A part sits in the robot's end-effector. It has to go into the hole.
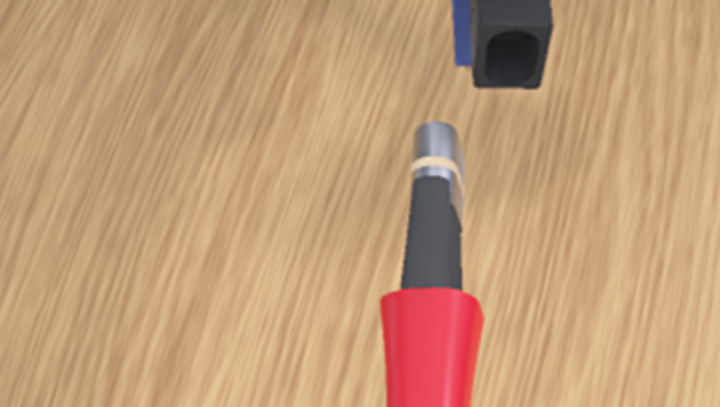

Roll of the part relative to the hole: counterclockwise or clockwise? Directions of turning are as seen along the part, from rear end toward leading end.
counterclockwise
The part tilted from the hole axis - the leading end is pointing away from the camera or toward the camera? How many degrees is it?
away, 1 deg
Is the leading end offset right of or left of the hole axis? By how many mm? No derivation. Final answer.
left, 10 mm
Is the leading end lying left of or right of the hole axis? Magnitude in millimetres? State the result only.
left, 10 mm
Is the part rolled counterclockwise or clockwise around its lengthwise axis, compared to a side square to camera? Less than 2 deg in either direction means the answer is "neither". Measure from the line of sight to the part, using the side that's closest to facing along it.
counterclockwise
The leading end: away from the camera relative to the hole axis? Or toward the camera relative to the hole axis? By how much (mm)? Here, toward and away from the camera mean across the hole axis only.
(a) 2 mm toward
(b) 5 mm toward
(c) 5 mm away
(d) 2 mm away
d
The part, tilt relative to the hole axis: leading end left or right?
right
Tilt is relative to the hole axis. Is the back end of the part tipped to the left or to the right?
left
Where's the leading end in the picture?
(439, 143)
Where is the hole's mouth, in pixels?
(511, 58)
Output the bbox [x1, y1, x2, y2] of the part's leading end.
[415, 121, 463, 163]
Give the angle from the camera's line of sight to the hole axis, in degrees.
53 deg
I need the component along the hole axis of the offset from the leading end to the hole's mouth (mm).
12 mm
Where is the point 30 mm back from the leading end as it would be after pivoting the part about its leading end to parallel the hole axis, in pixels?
(443, 366)
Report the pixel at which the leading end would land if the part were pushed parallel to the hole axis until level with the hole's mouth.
(438, 70)
